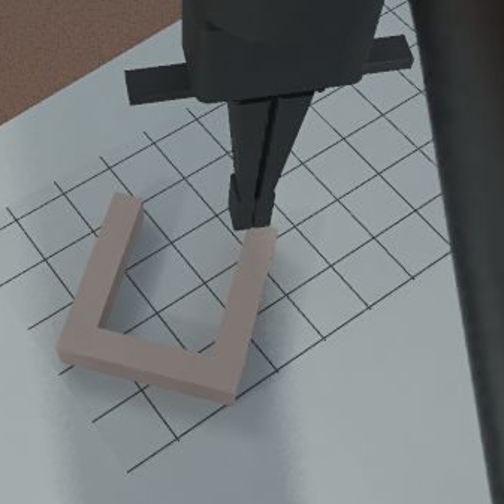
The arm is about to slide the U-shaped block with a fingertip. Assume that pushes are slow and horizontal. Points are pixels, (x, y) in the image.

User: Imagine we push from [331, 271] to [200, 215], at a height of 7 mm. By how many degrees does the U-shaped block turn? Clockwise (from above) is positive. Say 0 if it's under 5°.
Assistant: -32
